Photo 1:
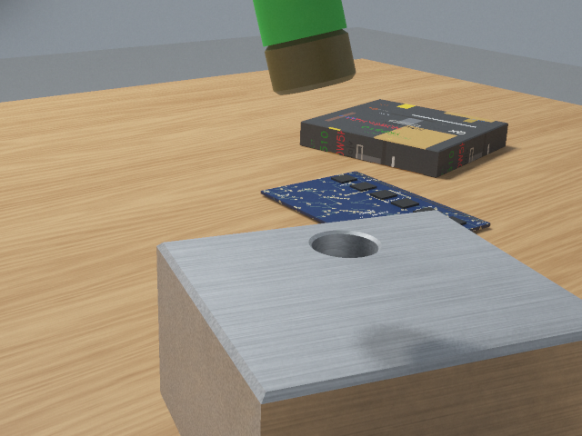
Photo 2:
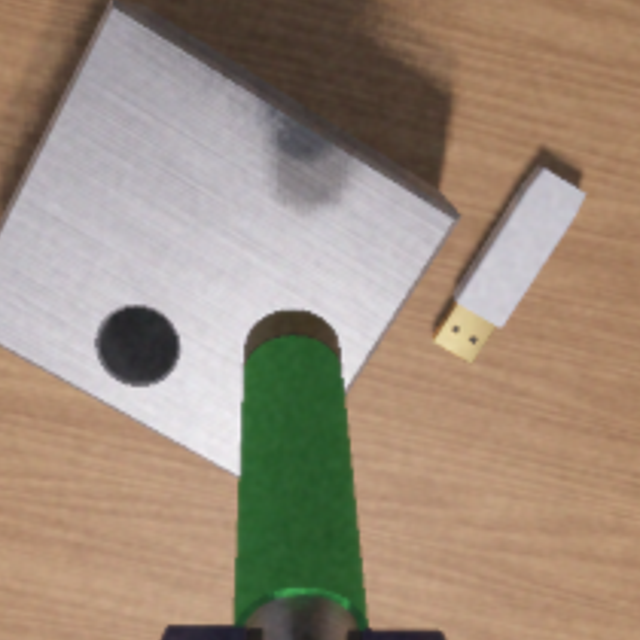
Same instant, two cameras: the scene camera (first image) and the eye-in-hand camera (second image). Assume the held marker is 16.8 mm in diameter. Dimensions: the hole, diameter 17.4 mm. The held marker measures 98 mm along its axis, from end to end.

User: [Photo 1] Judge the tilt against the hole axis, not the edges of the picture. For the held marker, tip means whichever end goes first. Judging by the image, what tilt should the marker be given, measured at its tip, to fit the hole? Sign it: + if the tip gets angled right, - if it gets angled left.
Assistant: -15°
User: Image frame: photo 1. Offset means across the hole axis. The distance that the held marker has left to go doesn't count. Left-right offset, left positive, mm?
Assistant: 8 mm
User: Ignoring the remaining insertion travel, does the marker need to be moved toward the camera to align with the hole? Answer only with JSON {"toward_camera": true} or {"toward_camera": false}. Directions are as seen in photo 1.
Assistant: {"toward_camera": false}
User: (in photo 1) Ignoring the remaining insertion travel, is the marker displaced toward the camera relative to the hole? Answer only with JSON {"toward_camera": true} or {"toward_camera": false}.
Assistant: {"toward_camera": true}
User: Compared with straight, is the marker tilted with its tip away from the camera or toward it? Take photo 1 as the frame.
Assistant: It's tilted with its tip toward the camera.
